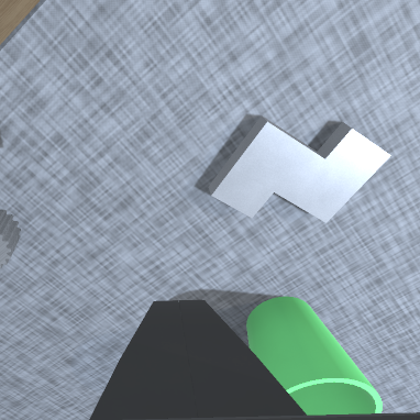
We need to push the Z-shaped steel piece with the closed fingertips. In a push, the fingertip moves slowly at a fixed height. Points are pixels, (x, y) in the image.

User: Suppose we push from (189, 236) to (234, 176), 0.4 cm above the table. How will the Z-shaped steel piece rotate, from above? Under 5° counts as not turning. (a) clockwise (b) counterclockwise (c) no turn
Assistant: a
